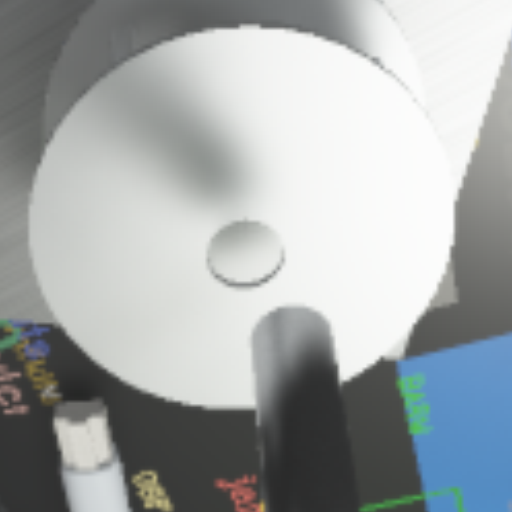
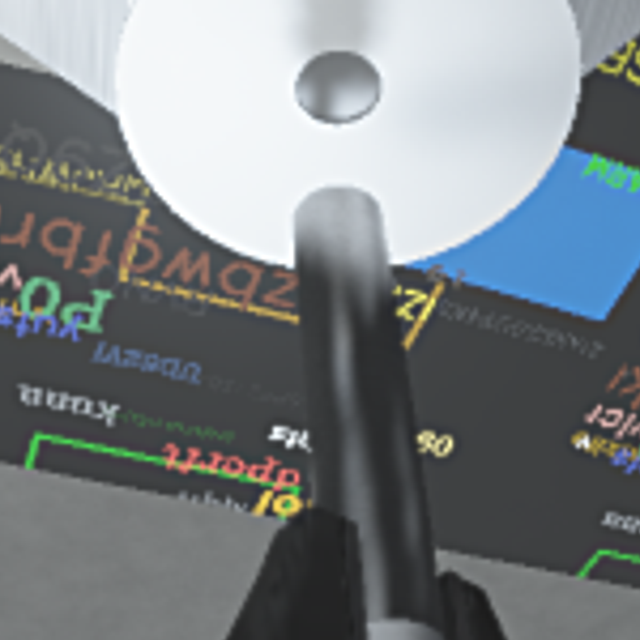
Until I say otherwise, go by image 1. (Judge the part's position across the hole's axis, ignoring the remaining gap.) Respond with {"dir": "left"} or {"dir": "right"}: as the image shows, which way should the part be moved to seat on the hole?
{"dir": "left"}
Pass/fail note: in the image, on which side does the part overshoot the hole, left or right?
Right
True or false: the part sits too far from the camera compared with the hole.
False
